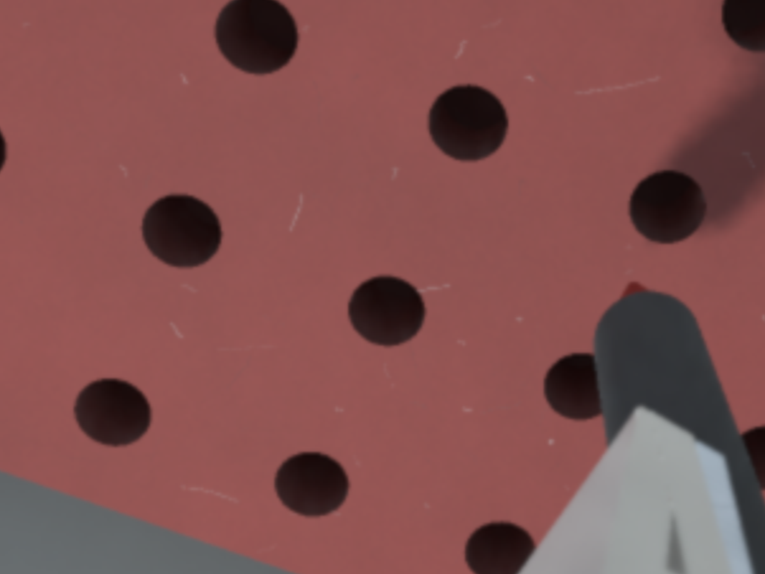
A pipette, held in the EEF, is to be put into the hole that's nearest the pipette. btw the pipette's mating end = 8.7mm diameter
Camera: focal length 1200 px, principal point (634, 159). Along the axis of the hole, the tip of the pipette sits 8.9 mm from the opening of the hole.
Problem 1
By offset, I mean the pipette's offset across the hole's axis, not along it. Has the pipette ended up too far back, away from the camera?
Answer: Yes

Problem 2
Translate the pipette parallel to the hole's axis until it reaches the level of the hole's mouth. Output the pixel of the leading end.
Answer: (630, 260)

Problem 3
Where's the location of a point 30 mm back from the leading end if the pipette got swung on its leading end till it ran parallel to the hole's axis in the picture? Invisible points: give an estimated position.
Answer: (650, 414)

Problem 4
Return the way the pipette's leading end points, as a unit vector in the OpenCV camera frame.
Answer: [-0.08, -0.22, 0.97]

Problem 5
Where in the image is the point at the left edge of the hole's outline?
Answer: (629, 214)

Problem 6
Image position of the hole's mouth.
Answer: (667, 207)

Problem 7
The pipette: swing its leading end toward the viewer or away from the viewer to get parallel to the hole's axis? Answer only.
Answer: Toward

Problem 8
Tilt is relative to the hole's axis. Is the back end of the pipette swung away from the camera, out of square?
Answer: No

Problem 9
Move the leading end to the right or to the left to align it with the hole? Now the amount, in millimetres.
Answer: Right, 5.6 mm

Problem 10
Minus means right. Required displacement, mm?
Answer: -5.6 mm

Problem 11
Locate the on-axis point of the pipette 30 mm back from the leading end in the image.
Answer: (661, 399)

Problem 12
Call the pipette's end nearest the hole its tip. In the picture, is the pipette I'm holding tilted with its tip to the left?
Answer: Yes

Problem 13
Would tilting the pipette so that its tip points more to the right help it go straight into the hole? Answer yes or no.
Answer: yes

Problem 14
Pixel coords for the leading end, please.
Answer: (633, 288)
